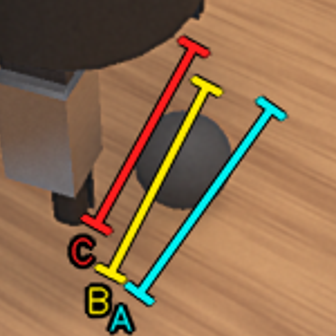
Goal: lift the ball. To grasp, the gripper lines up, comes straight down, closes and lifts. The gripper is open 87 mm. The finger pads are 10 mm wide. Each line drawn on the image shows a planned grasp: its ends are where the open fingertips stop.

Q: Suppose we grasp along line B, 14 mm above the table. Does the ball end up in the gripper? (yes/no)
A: yes
